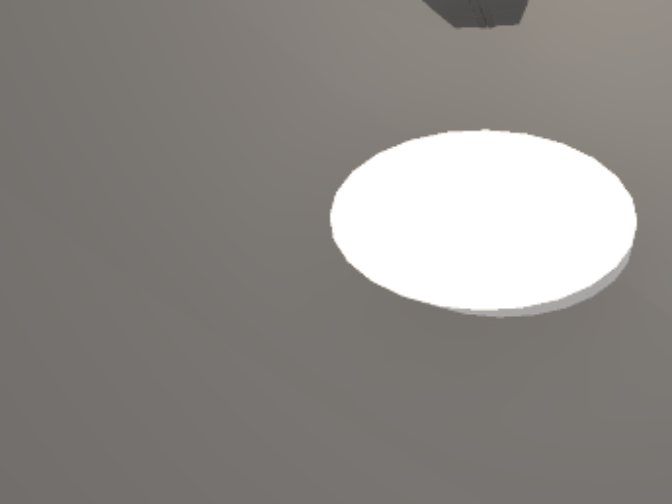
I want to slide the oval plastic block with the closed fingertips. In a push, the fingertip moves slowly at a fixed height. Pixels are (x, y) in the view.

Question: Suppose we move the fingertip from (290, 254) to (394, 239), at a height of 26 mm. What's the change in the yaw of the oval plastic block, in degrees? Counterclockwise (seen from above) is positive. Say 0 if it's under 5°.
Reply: 0

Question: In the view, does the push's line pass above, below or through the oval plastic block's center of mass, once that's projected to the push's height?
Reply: Through it
